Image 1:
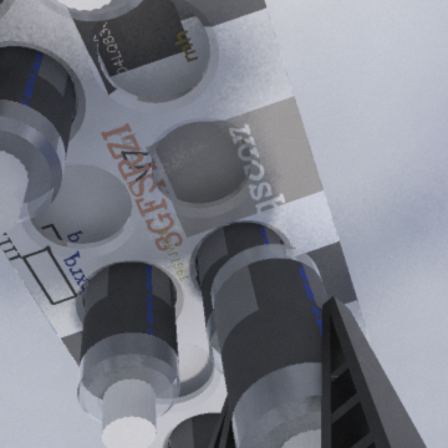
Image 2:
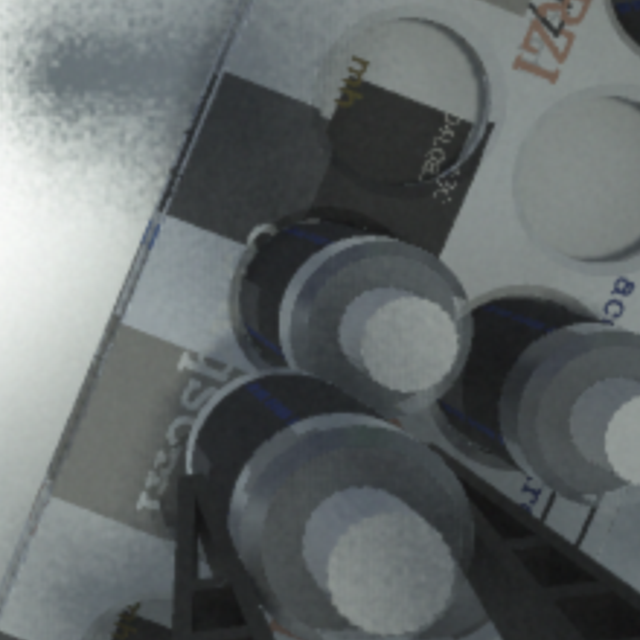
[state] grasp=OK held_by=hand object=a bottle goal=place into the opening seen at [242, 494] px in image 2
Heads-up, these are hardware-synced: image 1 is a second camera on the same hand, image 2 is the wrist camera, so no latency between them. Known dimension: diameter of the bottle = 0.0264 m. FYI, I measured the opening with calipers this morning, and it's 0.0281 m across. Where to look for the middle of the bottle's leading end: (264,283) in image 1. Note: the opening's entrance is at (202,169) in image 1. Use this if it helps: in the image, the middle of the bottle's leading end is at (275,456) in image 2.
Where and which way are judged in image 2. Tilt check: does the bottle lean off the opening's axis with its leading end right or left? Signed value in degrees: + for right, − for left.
0

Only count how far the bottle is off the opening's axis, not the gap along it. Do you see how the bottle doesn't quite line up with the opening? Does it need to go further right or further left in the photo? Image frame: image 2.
It needs to go further right.

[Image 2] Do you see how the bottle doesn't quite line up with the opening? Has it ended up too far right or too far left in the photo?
It's ended up too far left.

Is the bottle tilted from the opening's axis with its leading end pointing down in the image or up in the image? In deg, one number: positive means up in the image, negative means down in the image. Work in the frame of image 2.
-1

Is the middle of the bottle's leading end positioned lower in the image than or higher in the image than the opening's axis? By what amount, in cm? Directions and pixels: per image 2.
1.53 cm higher

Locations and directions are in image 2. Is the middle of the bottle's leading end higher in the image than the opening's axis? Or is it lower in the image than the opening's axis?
Higher
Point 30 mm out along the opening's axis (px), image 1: (212,232)
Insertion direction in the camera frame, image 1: [-0.18, -0.49, 0.85]
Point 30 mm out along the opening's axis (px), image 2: (278,543)
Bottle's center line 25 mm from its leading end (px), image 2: (314,495)
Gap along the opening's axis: 3.80 cm
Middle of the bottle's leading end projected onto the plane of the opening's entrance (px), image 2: (230,406)
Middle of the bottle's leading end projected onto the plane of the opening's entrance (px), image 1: (244,198)
